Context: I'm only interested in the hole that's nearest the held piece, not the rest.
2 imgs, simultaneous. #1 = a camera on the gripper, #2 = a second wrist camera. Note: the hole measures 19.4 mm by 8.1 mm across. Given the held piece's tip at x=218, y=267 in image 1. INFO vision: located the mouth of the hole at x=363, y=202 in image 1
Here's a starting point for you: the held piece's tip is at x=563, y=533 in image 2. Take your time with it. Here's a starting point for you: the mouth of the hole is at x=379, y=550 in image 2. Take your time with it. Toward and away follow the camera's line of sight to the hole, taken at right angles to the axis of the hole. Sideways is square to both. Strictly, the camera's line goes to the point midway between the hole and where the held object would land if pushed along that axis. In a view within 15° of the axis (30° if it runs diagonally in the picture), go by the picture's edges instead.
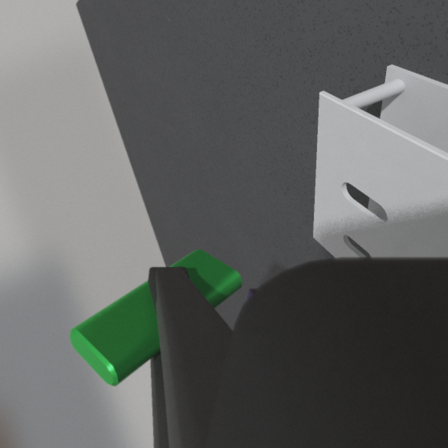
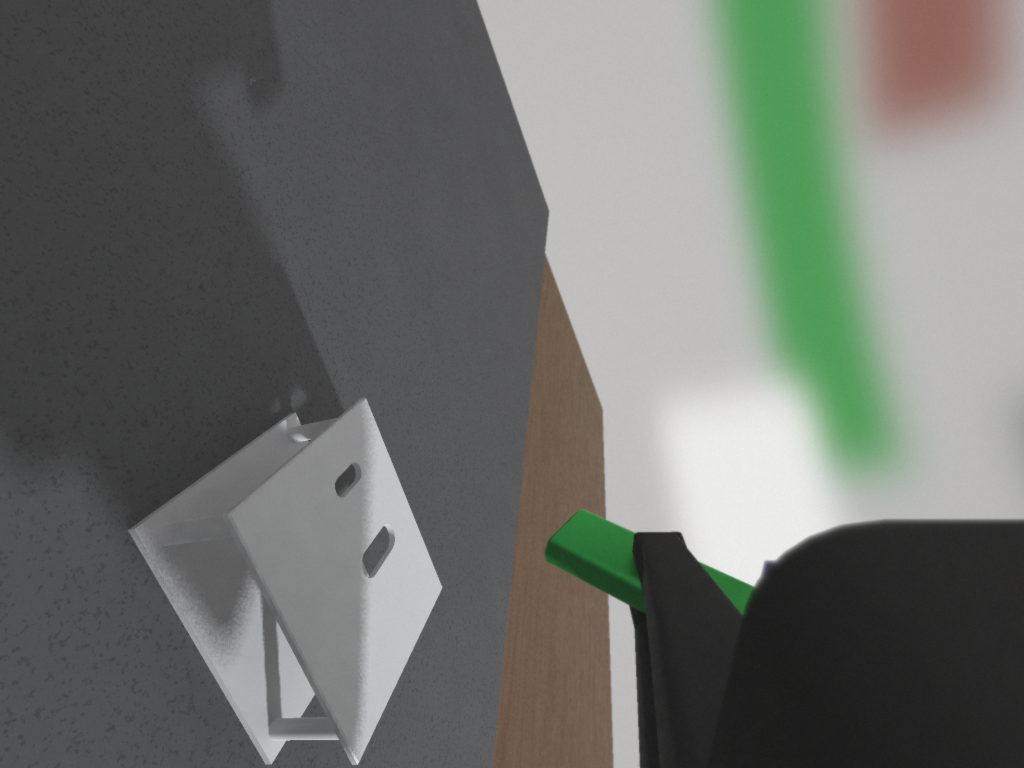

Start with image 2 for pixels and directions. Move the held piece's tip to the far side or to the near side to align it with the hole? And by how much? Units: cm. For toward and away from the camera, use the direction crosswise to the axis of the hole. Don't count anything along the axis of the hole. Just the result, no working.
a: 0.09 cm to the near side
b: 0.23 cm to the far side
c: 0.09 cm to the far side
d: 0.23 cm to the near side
b
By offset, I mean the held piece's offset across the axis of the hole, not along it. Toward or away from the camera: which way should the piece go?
Away from the camera
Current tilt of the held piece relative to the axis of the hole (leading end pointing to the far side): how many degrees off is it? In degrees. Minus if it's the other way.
11.7
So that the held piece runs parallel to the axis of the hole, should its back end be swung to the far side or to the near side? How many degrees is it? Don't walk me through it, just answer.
11.7° to the far side
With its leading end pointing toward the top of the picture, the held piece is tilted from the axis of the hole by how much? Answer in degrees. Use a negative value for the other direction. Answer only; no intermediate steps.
29.2
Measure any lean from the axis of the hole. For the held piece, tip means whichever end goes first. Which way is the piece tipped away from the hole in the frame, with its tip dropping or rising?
rising
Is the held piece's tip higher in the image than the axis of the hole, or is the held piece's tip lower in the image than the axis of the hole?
lower
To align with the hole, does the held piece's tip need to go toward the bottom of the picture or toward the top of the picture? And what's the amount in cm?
0.14 cm up
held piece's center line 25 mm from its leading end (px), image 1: x=169, y=301
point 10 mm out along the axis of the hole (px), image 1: x=336, y=212
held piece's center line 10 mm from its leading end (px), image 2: x=597, y=550
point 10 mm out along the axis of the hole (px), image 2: x=409, y=546
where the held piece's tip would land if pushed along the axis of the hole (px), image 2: x=375, y=555
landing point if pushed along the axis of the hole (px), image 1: x=369, y=207
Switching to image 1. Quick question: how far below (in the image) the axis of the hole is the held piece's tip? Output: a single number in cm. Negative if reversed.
0.22
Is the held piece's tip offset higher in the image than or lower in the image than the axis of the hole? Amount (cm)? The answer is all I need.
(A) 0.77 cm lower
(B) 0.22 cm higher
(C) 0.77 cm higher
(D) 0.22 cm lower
D
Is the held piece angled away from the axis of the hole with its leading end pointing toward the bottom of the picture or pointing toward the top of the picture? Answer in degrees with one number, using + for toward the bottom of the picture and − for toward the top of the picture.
-8.9
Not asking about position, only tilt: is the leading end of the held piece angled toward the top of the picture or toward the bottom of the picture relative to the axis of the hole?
up
